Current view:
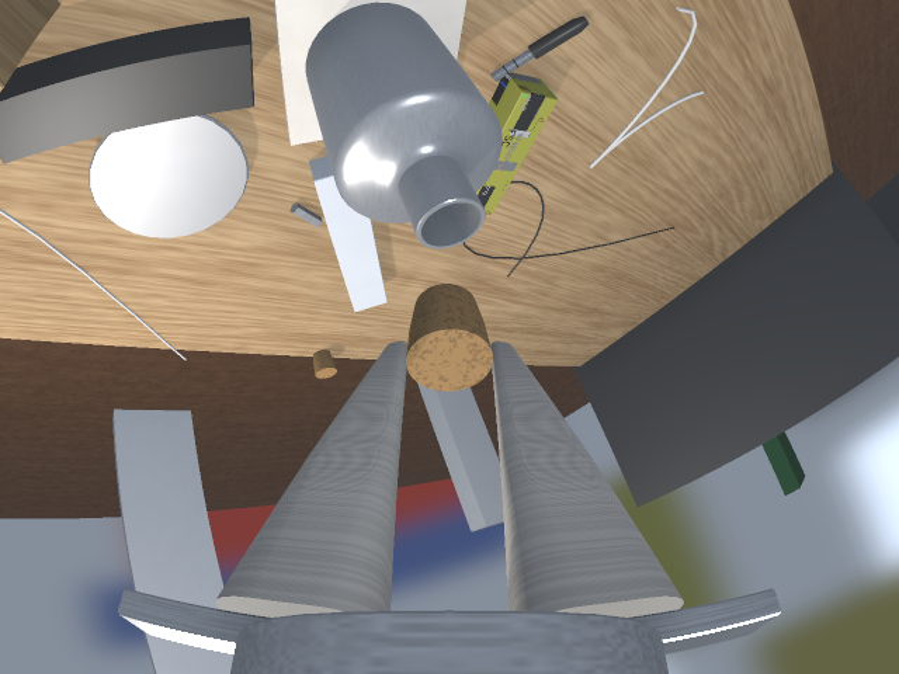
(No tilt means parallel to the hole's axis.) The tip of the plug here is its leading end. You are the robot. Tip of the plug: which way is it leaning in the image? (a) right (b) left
a

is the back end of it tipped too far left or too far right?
left

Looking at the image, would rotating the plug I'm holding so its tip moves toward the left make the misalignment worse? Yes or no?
No

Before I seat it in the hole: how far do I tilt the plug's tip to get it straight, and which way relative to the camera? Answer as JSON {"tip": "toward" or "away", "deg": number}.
{"tip": "toward", "deg": 25}

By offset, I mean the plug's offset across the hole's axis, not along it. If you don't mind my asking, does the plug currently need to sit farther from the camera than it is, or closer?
farther

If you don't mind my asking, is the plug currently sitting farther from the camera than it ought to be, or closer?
closer

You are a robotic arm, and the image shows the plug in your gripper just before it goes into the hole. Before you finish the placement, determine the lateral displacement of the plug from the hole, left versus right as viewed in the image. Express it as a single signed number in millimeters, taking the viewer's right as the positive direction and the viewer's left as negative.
-12.9 mm
